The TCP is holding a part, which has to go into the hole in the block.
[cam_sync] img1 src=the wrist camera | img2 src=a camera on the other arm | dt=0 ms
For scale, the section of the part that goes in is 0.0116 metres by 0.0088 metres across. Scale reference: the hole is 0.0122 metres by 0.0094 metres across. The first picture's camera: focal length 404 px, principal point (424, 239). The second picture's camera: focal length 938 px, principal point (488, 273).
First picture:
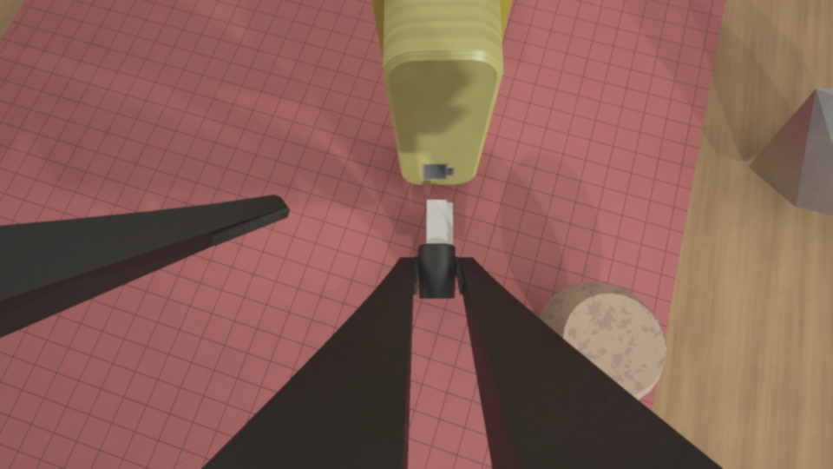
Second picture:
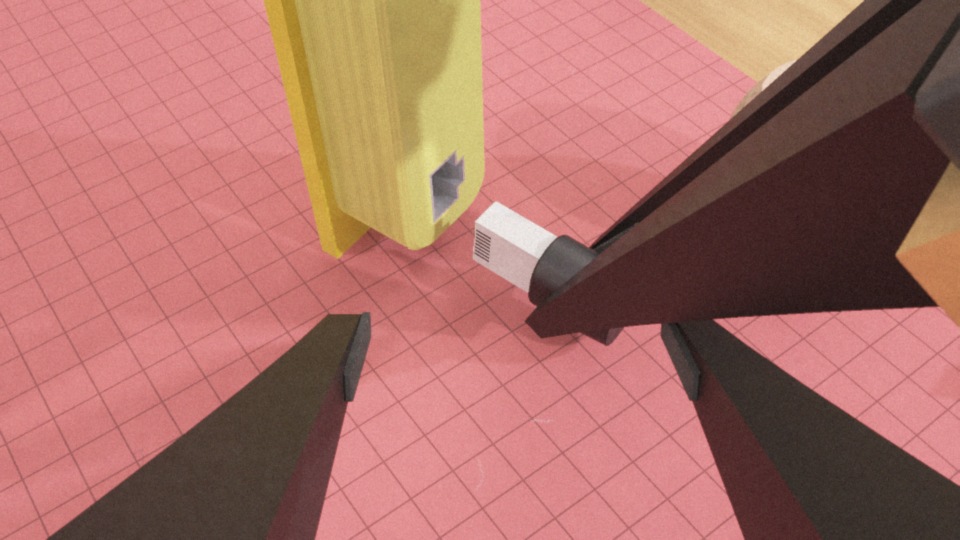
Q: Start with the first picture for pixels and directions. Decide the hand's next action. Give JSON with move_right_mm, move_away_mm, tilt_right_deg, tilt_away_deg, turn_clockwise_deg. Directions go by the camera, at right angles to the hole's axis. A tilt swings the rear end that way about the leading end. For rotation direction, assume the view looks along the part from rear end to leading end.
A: {"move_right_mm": -0.3, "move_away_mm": -7.3, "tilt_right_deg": 0, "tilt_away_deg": -4, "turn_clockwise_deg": -1}
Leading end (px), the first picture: (436, 203)
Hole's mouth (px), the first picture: (434, 171)
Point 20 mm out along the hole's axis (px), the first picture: (435, 229)
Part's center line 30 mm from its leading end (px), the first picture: (436, 290)
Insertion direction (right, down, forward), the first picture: [0.00, -0.97, 0.23]
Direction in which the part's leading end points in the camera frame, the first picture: [0.00, -0.99, 0.16]
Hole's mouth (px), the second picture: (444, 187)
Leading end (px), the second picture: (483, 230)
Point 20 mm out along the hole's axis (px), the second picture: (529, 231)
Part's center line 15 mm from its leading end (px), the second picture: (546, 267)
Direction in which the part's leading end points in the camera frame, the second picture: [-0.81, -0.49, 0.33]
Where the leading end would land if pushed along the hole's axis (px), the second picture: (447, 211)
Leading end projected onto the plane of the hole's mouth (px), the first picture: (435, 179)
